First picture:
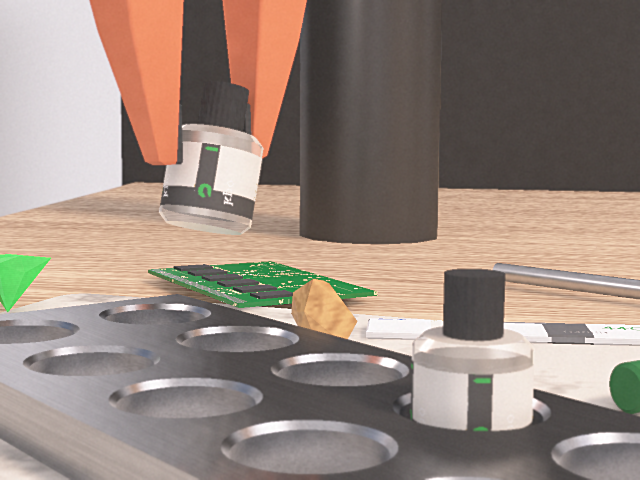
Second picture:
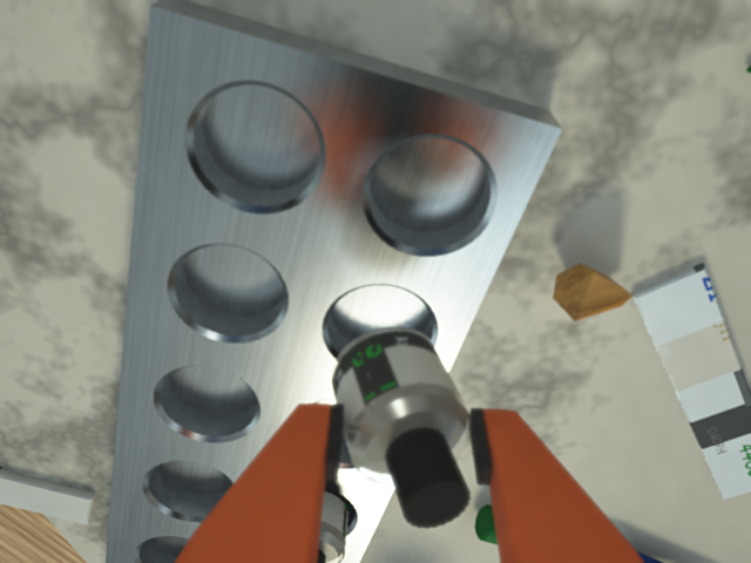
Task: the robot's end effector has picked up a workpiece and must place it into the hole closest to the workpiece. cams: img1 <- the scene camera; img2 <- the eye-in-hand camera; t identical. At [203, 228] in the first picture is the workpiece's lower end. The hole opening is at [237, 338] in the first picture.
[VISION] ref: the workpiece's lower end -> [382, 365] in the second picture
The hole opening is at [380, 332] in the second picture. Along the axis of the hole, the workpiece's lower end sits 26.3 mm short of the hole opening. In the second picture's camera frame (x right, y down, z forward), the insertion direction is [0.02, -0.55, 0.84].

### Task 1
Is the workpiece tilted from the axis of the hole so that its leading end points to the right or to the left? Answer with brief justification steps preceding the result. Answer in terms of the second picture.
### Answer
Leading end at [382, 365]
30 mm back along its center line: [425, 475]
If it were straight, that would be at [380, 480]
The difference has a component of 45.1 px to the right
At about 5.83 px/mm, that's 45.1 / 5.83 = 7.7 mm
Its tail end leans asin(7.7 / 30) = 15° that way, so its leading end points to the left
Answer: left
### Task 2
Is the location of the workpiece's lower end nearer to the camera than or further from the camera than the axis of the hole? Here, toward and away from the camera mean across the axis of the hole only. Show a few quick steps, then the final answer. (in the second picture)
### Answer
The second picture: leading end at [382, 365], hole at [380, 332]
The first picture: leading end at [203, 228], hole at [237, 338]
Let g be the gap along the axis, d the offset away from the second picture's camera, and s the offset to the right in the second picture
s ≈ 0.7 mm
In the second picture it looks 6.9 mm out along the axis: 0.61 g + 0.79 d = 6.9
In the first picture it looks 27.5 mm out along the axis: 0.98 g - 0.13 d + 0.16 s = 27.5
Solving: g = 26.4 mm, d = -11.7 mm
Answer: nearer
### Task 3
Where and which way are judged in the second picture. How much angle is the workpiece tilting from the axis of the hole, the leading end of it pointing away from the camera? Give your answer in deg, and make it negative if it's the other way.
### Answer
1
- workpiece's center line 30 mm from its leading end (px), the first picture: [222, 111]
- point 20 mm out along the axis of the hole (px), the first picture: [237, 257]
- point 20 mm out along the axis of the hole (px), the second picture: [378, 385]
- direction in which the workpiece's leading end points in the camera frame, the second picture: [-0.24, -0.52, 0.82]
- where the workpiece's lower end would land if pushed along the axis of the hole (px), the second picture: [384, 295]
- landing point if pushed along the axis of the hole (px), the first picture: [204, 331]
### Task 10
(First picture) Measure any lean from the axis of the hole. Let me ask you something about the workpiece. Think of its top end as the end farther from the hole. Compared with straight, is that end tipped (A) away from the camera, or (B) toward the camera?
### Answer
A
